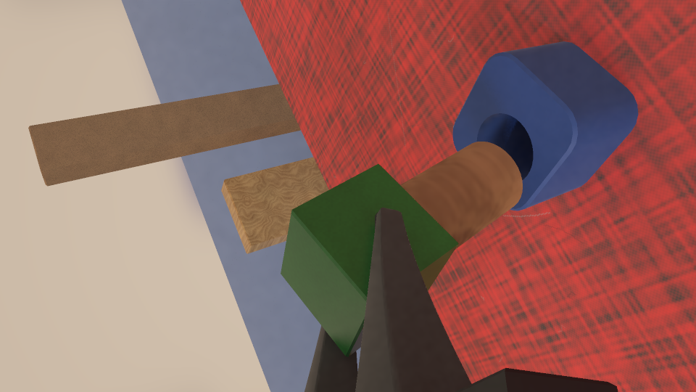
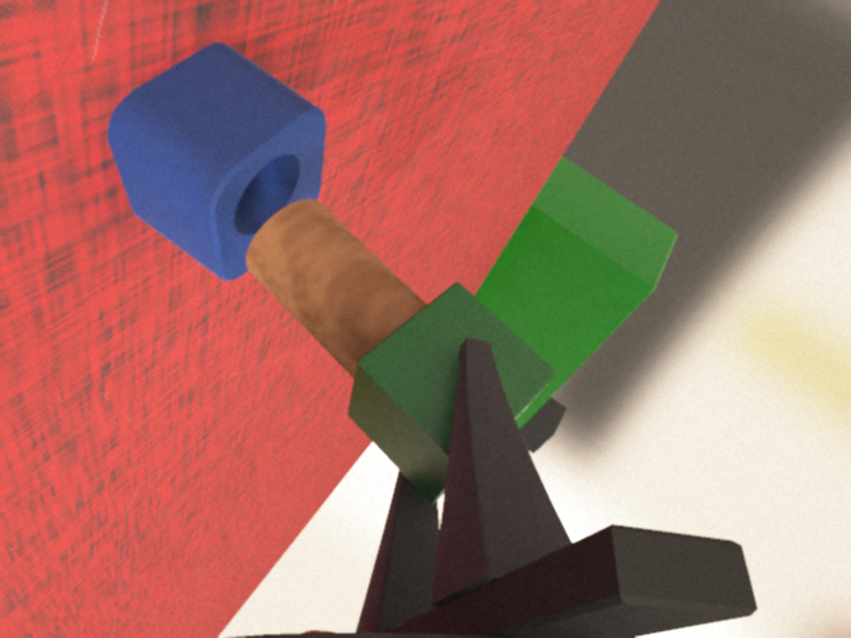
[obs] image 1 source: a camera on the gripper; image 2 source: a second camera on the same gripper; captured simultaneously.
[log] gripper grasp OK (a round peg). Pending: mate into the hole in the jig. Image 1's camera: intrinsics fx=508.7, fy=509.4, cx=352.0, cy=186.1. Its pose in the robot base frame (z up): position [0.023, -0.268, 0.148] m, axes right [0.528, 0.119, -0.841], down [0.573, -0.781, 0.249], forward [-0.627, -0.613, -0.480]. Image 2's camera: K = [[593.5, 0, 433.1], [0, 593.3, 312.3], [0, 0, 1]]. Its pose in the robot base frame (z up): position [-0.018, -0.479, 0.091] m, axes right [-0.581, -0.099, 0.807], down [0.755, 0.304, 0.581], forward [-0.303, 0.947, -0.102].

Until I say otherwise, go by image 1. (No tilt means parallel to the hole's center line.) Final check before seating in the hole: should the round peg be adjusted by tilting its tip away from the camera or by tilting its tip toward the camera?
It should be adjusted by tilting its tip 3° toward the camera.

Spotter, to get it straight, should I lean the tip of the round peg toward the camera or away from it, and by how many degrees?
Toward the camera, 3°

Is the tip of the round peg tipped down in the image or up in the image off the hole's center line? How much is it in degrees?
Up, 10 degrees

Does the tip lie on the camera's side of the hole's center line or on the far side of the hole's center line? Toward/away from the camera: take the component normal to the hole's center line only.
Camera's side

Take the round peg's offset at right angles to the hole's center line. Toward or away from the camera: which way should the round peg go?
Away from the camera
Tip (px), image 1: (489, 176)
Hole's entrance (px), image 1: (503, 149)
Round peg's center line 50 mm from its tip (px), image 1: (365, 257)
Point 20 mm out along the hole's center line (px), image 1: (455, 164)
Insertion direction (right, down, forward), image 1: [0.84, -0.25, 0.48]
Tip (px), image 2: (286, 238)
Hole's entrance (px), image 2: (268, 195)
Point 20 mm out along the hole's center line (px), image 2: (335, 243)
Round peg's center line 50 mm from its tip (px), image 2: (442, 392)
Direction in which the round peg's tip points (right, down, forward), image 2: [-0.70, -0.67, 0.23]
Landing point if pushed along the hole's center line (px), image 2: (247, 209)
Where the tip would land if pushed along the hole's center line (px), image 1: (515, 167)

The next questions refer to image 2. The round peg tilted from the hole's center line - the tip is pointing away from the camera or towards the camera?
Away

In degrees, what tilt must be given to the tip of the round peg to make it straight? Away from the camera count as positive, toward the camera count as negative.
-7°

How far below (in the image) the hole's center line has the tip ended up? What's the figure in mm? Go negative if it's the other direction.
+5.5
